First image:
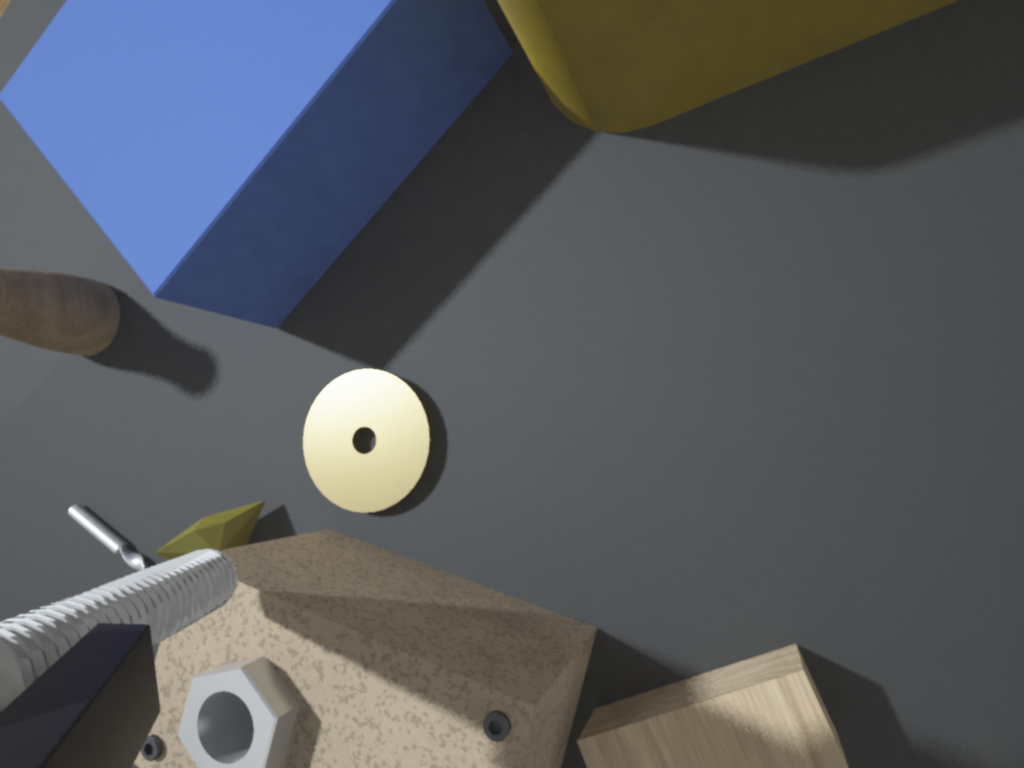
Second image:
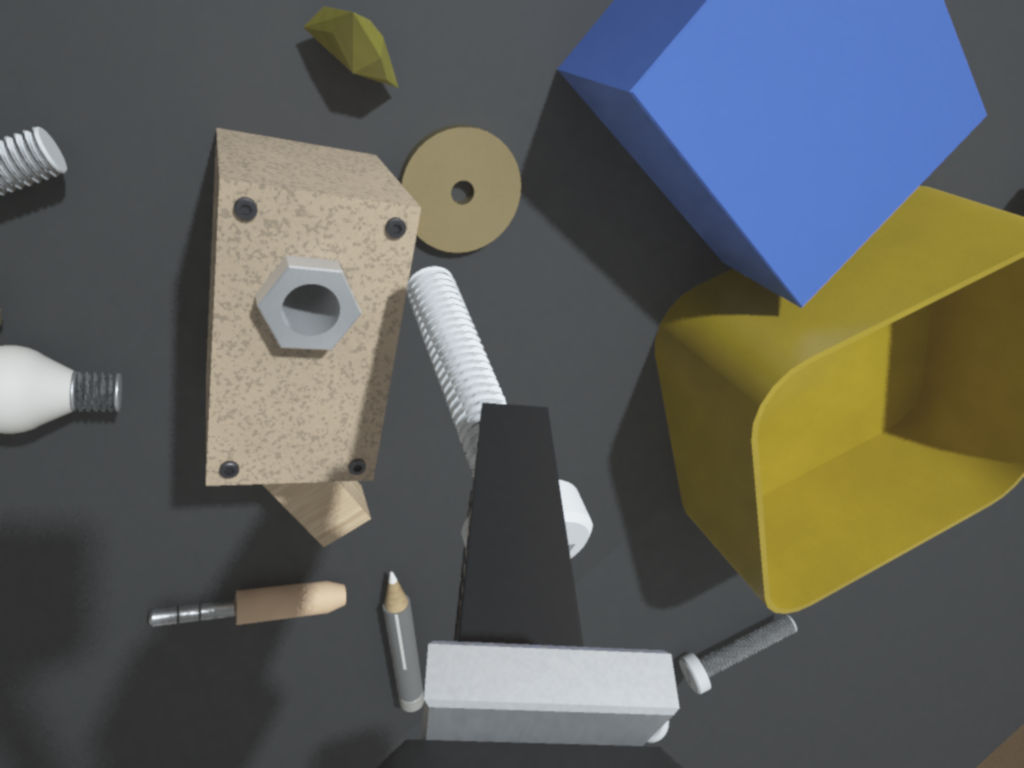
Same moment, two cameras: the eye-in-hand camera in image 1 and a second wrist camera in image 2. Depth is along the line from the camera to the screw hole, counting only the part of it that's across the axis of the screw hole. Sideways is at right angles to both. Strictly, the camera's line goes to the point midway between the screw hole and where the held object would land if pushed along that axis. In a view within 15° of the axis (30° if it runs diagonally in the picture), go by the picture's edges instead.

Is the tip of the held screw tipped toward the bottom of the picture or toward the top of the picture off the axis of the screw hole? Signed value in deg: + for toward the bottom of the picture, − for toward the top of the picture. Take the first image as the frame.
-7.6

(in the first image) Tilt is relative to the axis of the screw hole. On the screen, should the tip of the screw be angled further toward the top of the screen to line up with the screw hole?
No

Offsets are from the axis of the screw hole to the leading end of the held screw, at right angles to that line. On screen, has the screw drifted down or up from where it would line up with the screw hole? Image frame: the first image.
Up

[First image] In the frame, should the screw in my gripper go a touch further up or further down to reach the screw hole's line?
down

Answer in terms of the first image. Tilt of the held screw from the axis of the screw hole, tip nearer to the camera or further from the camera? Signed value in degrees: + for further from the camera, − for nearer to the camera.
16.6

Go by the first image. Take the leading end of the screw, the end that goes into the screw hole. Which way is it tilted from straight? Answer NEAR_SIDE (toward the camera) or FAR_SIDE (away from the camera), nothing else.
FAR_SIDE

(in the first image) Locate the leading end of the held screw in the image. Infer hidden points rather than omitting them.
(208, 579)

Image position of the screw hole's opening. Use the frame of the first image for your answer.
(225, 727)

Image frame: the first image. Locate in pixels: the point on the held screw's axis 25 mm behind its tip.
(137, 612)

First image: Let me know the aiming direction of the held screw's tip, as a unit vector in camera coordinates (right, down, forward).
[0.00, 0.08, 1.00]

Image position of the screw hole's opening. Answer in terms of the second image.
(311, 310)

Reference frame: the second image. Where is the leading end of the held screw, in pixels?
(429, 284)

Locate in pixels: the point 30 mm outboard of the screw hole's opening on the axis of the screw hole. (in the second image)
(329, 371)

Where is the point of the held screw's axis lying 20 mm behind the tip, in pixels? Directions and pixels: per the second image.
(452, 342)

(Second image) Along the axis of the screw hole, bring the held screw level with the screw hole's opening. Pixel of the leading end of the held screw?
(426, 280)

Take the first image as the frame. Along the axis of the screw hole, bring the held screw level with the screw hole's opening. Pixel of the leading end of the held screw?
(219, 576)

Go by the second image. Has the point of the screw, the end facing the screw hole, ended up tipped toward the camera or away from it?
Toward the camera

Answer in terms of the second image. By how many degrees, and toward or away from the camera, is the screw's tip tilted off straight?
17.3 degrees, toward the camera.
